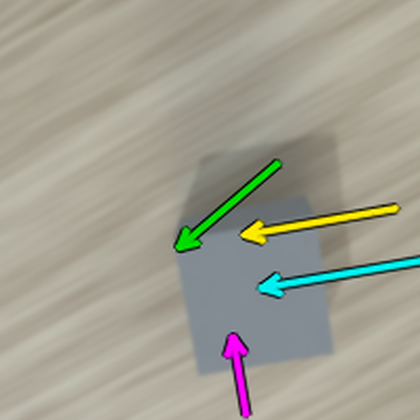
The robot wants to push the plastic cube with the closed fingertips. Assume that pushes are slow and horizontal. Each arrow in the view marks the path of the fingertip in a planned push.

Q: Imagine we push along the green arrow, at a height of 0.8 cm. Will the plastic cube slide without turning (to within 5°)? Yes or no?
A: No
